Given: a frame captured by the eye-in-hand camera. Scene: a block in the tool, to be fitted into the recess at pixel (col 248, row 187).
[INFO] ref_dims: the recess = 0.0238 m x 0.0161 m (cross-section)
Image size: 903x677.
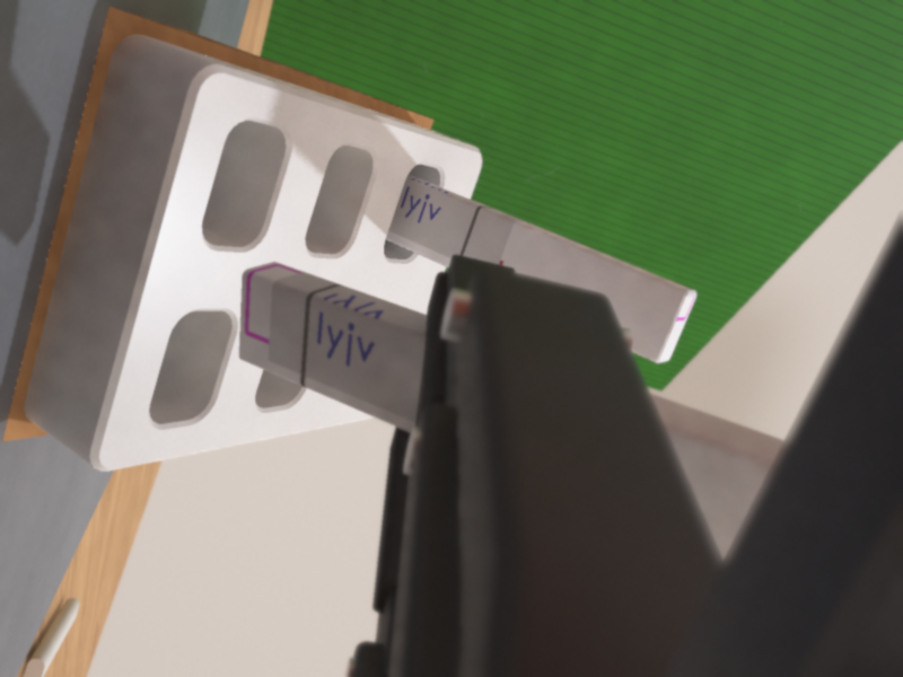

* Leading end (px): (256, 310)
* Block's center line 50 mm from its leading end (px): (517, 411)
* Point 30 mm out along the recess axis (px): (373, 245)
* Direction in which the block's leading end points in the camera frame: [-0.84, -0.30, 0.46]
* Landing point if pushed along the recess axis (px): (176, 266)
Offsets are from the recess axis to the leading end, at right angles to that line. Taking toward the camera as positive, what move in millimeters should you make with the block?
-7.4 mm
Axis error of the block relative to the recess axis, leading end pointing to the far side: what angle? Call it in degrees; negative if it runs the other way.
2
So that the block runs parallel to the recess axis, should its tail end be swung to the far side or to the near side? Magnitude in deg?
Far side, 2 deg
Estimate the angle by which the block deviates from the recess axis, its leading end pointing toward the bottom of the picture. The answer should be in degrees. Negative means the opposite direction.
6
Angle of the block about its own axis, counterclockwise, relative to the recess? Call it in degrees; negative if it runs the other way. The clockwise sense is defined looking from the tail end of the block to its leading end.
13
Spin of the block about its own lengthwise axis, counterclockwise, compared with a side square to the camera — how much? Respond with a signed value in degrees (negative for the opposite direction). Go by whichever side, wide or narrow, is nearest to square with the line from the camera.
28
